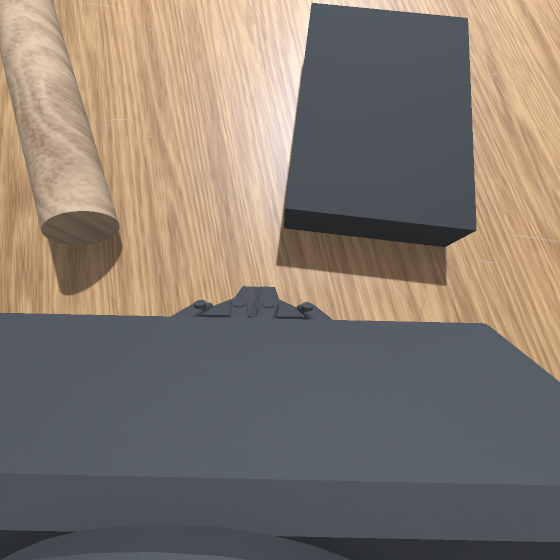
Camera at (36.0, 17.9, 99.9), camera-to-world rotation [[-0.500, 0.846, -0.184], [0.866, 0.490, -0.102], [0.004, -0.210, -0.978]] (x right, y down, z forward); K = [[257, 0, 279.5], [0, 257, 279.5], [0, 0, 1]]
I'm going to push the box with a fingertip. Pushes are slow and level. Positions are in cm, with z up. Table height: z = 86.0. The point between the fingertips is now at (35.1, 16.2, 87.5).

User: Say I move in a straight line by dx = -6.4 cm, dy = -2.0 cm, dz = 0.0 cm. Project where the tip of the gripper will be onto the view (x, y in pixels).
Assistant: (289, 179)

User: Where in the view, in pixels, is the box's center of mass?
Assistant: (376, 122)

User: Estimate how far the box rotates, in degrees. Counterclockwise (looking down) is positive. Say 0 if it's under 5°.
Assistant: -9

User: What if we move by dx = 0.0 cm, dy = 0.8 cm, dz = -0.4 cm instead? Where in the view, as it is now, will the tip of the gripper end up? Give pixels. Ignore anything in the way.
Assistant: (274, 309)
